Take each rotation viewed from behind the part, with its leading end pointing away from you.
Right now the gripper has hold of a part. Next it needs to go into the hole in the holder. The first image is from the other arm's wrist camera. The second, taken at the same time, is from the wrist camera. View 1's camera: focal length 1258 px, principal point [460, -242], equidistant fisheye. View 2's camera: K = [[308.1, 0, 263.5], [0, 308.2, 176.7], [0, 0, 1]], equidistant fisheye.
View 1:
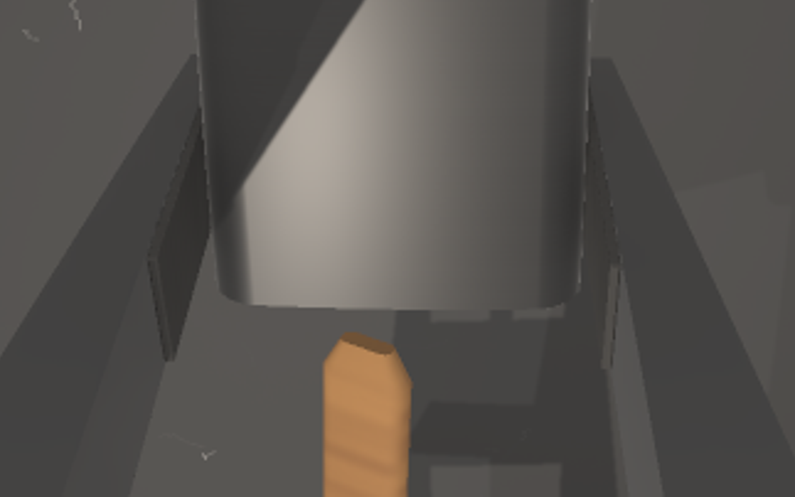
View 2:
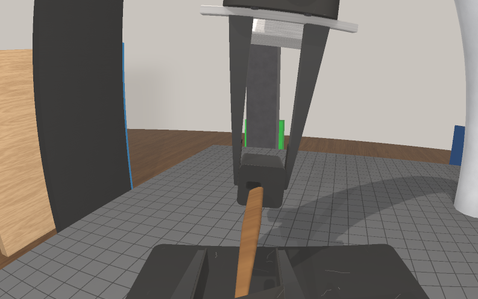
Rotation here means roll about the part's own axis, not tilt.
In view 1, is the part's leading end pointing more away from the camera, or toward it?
toward
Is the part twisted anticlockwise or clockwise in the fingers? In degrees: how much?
anticlockwise, 20 deg
